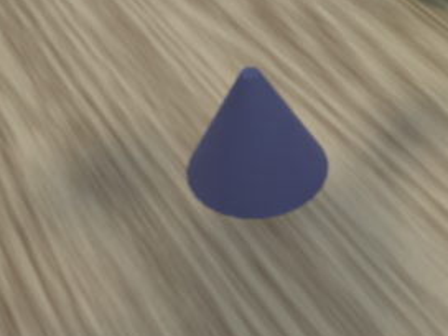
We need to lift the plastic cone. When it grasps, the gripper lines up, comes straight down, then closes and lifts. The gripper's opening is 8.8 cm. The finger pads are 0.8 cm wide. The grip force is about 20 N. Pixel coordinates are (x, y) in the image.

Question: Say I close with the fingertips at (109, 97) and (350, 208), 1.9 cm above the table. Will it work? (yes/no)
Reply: no
